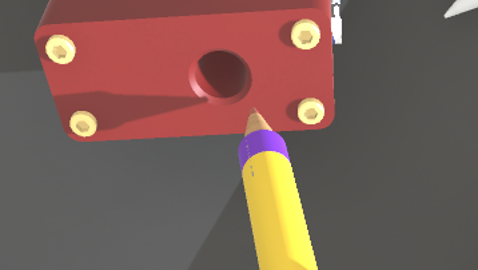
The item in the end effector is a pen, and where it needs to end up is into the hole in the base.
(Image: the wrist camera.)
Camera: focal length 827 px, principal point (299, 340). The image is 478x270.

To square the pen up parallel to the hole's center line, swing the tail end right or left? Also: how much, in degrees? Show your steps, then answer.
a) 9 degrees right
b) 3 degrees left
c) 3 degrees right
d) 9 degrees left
Leading end at (253, 109)
50 mm back along its center line: (285, 254)
If it were straight, that would be at (240, 260)
The difference has a component of 43.9 px right
At about 5.37 px/mm, that's 43.9 / 5.37 = 8.2 mm
Its tail end leans asin(8.2 / 50) = 9° that way, so its leading end points left
So: d
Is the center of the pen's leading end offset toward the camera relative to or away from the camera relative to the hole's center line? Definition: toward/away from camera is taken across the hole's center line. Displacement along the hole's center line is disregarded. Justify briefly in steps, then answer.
Leading end at (253, 109), hole at (220, 77)
Gap along the axis ≈ 6.0 mm
Pushed straight in, it lands at (254, 94)
Its miss has a component of 11.7 px away from the camera
Scale that way ≈ 3.87 px/mm
Offset = 11.7 / 3.87 = 3.0 mm
So: away
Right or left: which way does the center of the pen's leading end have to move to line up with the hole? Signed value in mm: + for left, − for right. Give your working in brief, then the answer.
Leading end at (253, 109), hole at (220, 77)
Gap along the axis ≈ 6.0 mm
Pushed straight in, it lands at (254, 94)
Its miss has a component of 35.6 px right
Scale that way ≈ 4.39 px/mm
Offset = 35.6 / 4.39 = 8.1 mm
So: 8.1
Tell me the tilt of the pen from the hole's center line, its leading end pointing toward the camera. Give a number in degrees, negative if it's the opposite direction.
-3
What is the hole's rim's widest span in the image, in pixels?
53 px
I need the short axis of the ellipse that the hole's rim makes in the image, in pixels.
47 px
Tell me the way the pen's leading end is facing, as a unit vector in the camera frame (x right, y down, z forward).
[-0.16, -0.73, 0.67]
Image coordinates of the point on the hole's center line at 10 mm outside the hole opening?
(216, 102)
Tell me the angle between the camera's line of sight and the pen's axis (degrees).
32 degrees
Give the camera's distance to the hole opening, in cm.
19.8 cm
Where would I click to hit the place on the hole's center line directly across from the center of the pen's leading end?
(218, 92)
